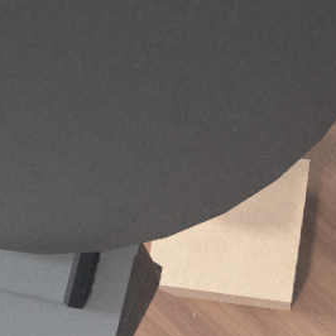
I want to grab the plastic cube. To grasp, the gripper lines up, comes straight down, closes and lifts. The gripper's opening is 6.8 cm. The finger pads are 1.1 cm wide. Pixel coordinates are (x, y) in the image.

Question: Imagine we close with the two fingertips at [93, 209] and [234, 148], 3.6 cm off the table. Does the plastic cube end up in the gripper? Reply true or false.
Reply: false
